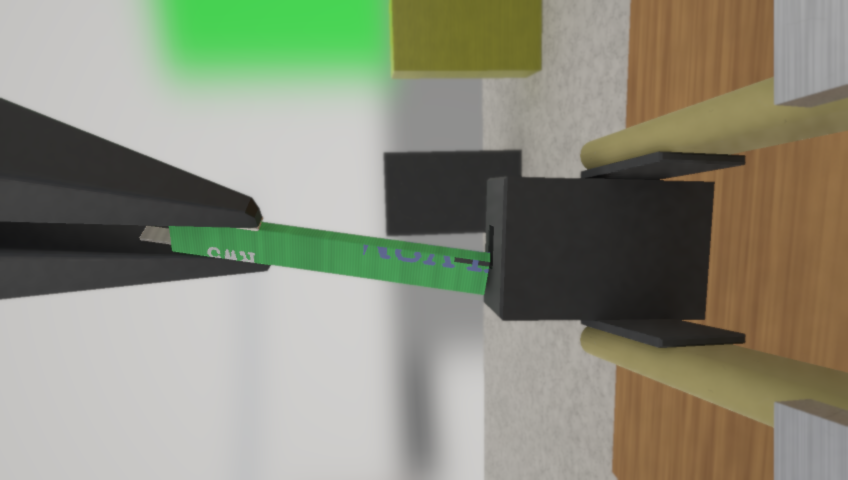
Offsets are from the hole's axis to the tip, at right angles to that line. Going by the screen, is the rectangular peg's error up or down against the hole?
The error is down on the screen.
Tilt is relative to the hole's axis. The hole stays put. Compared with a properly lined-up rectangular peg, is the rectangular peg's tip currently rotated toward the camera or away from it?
The tip is rotated 9° toward the camera.
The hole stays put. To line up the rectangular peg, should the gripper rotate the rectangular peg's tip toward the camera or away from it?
Rotate the tip 9° away from the camera.
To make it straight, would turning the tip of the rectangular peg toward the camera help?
No
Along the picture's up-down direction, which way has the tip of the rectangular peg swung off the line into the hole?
Downward
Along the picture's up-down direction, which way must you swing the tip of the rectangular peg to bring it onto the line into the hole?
Upward
